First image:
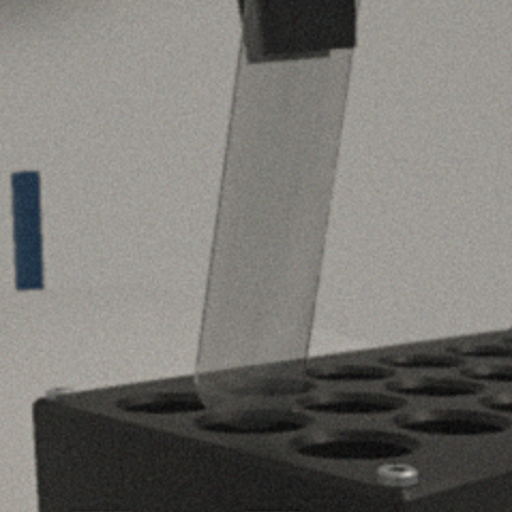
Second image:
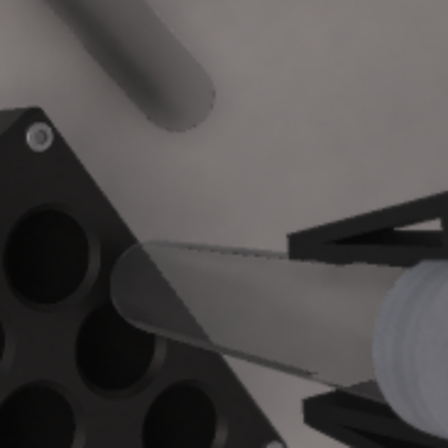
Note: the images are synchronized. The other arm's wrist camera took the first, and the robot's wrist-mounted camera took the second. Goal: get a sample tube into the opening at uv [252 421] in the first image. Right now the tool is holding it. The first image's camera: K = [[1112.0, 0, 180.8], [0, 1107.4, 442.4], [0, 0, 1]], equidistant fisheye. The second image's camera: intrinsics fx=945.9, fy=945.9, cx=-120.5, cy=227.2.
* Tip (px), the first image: [241, 426]
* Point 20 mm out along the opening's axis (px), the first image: [251, 318]
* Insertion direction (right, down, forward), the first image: [0.03, 0.97, 0.22]
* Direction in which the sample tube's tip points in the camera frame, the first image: [-0.13, 0.95, 0.27]
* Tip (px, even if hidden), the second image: [136, 281]
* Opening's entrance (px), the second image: [121, 347]
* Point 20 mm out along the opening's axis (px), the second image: [178, 365]
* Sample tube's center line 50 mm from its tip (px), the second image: [269, 308]
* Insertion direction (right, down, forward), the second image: [-0.34, -0.07, 0.94]
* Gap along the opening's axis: 2.2 mm
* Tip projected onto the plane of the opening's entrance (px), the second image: [130, 280]
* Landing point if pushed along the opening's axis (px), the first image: [241, 438]
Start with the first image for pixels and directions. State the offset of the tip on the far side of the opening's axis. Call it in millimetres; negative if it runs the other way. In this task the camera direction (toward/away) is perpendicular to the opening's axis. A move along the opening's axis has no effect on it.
-14.9
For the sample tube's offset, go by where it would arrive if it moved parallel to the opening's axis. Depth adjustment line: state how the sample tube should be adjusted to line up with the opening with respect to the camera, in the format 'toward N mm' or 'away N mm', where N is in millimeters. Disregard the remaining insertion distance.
away 14.9 mm
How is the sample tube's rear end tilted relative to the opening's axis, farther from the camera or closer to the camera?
Closer
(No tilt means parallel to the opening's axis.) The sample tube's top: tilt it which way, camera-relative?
Away from the camera.
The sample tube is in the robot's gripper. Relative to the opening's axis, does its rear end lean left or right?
Right
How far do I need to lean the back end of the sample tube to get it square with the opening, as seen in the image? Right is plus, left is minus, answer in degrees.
-9°
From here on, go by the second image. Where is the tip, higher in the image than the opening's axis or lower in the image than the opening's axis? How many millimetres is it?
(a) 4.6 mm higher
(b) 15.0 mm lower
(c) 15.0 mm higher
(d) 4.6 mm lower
c
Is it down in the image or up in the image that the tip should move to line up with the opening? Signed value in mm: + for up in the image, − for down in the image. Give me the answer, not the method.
-15.0
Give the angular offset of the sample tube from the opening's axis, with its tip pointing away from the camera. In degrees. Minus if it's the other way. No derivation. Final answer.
10
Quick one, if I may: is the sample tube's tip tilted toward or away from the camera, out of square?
Away
